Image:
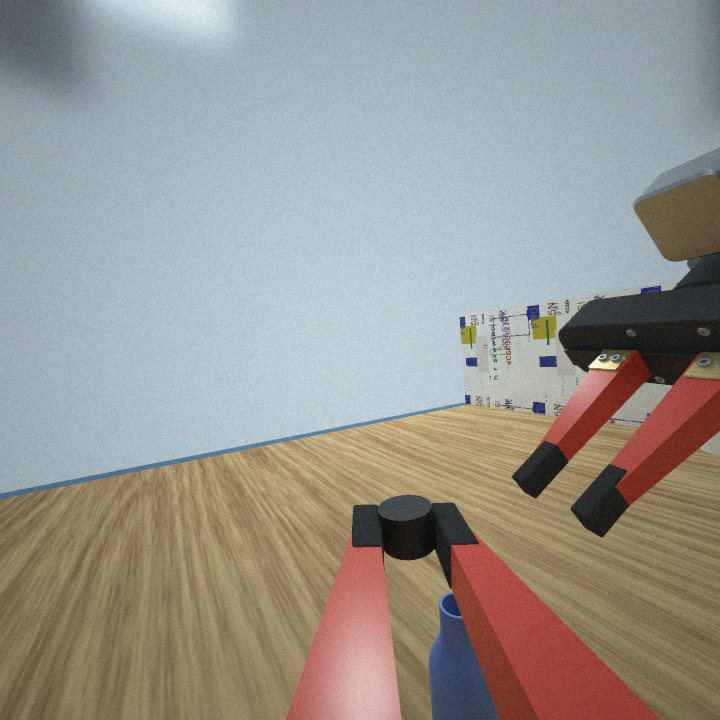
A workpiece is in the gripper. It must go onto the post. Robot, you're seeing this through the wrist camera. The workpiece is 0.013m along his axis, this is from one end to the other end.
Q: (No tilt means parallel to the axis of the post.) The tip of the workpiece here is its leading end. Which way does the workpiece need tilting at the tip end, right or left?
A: Left

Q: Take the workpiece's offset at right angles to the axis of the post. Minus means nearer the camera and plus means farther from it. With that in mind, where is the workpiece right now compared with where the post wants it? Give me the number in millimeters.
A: -8 mm

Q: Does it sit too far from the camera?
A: No.

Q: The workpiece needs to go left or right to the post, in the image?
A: Right
